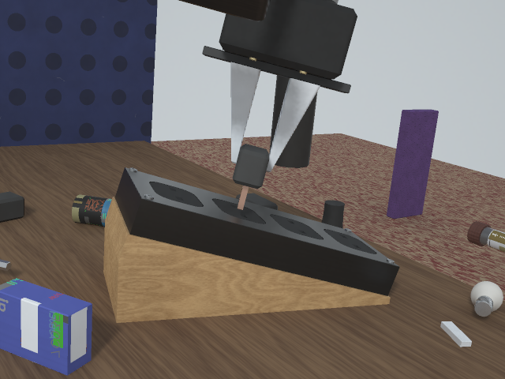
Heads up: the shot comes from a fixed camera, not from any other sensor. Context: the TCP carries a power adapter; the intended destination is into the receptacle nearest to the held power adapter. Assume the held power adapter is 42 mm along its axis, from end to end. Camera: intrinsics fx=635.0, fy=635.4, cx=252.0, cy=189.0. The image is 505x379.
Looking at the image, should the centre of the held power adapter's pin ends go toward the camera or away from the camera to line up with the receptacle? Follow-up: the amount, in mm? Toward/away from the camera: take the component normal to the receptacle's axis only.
Can't tell exactly from this view: somewhere between 8.0 mm toward and 8.0 mm away. I'd look again from closer, or from another side.
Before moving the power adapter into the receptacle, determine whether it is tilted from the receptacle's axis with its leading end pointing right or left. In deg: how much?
right, 5°
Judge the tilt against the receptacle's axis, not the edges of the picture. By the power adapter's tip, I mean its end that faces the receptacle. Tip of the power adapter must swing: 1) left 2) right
1
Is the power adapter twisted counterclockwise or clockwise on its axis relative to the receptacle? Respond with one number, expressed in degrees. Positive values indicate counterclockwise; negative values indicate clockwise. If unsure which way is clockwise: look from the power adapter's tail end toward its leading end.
-21
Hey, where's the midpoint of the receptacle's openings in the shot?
(238, 210)
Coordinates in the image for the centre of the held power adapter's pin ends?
(240, 206)
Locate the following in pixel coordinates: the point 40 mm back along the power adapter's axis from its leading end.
(254, 152)
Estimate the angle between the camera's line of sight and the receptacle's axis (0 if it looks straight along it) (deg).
79°
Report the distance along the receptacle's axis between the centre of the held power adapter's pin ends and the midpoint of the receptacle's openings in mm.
3.8 mm
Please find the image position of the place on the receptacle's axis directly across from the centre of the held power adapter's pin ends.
(240, 206)
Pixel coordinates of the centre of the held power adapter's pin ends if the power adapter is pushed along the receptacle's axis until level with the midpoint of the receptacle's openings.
(238, 211)
